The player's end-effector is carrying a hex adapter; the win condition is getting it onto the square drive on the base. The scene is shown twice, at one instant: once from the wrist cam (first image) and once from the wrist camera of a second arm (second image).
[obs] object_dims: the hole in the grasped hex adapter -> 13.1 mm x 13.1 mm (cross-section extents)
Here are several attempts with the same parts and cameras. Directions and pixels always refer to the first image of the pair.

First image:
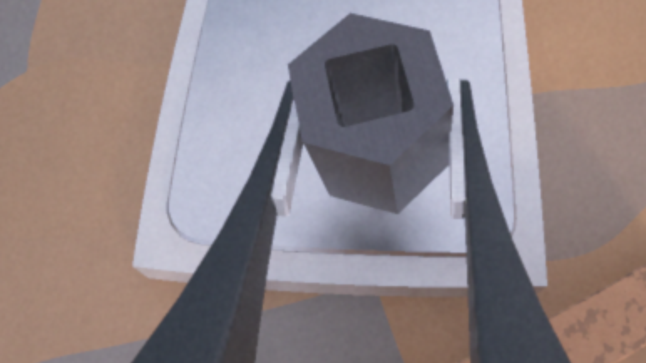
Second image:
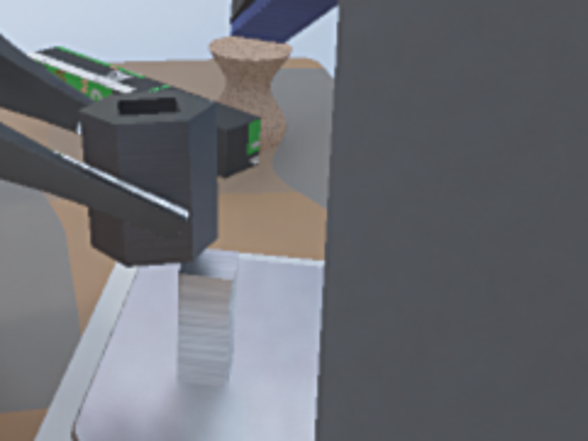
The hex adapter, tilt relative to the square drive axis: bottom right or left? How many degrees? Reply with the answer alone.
right, 4.8°
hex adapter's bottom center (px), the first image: (380, 149)
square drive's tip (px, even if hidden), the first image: (385, 104)
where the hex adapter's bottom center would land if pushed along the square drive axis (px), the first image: (380, 156)
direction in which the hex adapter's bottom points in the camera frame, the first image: [0.00, 0.48, 0.88]

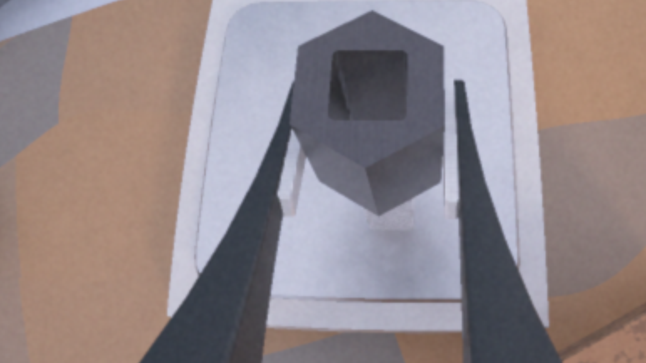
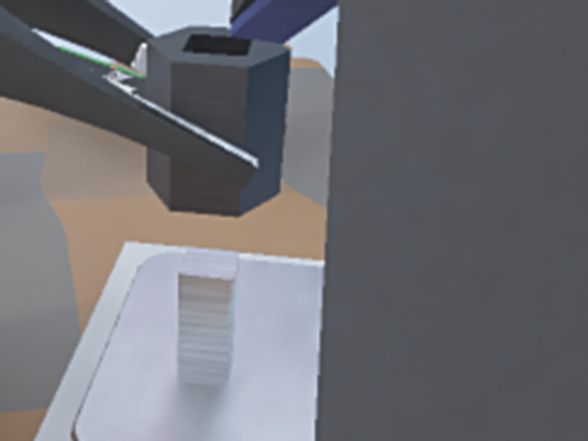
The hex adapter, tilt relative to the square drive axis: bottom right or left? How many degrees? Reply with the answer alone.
0.0°
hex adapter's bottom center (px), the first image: (380, 149)
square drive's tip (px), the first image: (385, 176)
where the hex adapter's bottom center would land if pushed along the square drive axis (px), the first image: (385, 176)
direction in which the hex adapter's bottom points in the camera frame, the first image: [0.00, 0.48, 0.88]

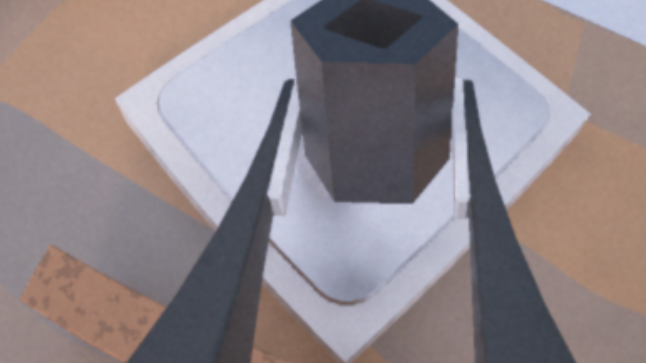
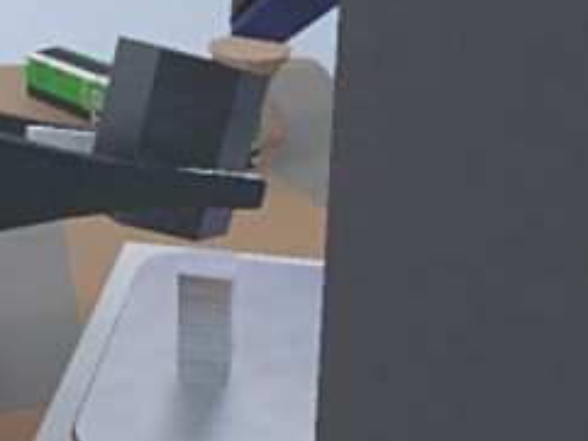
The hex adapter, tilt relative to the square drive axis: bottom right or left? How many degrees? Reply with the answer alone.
right, 5.6°
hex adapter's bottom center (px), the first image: (377, 158)
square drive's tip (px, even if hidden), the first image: (326, 116)
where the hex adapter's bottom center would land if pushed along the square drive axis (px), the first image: (370, 202)
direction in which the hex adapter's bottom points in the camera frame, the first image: [-0.03, 0.84, 0.55]

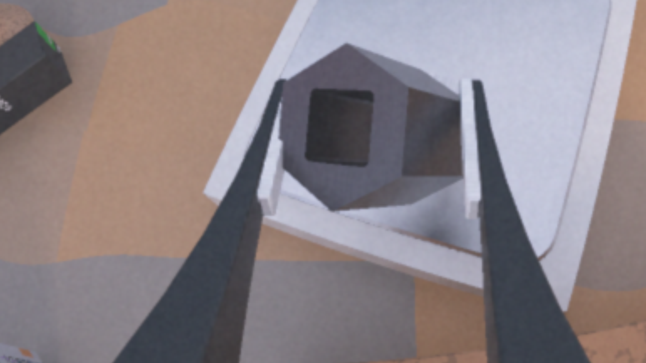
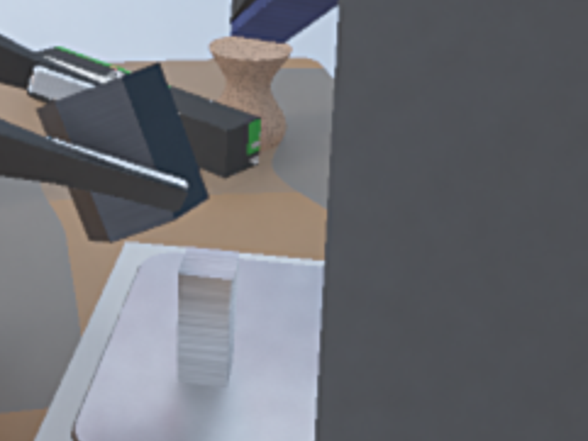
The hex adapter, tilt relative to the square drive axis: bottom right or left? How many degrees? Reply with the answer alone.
right, 22.4°
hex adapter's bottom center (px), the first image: (416, 137)
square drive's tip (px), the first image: (441, 100)
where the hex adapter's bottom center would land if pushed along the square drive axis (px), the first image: (420, 152)
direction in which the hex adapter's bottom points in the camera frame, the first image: [0.41, 0.17, 0.90]

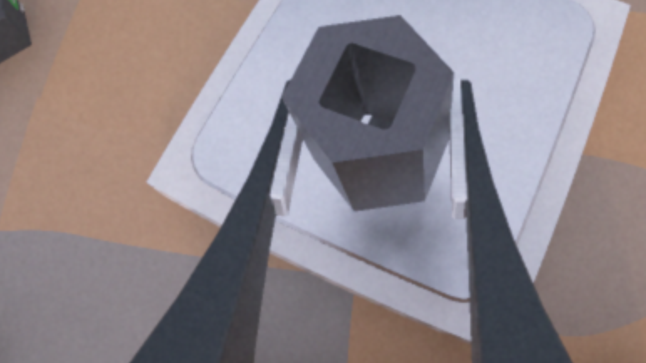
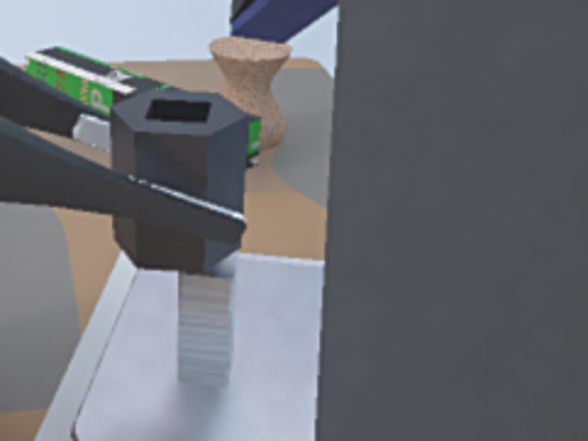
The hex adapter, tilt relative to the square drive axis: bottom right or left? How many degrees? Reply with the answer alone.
right, 0.3°
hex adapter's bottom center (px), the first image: (381, 149)
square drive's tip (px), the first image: (396, 126)
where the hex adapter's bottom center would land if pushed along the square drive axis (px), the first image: (382, 156)
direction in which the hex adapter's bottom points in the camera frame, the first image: [0.01, 0.48, 0.88]

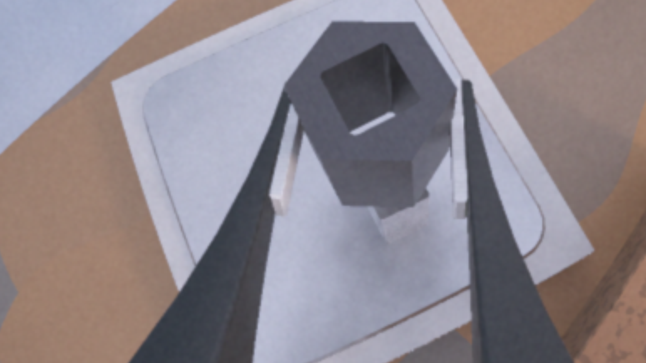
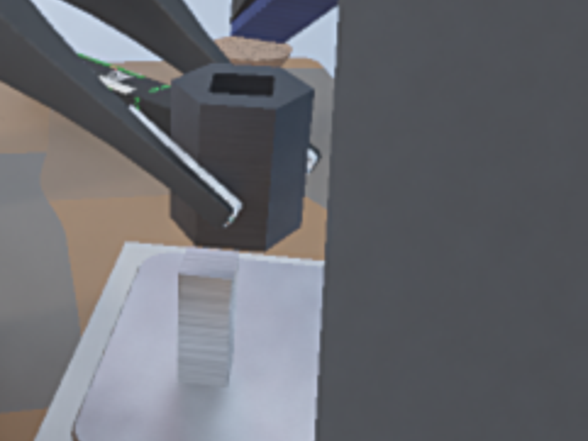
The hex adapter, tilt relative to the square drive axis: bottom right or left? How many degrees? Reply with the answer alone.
0.0°
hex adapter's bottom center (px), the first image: (380, 149)
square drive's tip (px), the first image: (393, 184)
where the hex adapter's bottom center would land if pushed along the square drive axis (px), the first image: (382, 164)
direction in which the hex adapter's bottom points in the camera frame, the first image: [-0.01, 0.46, 0.89]
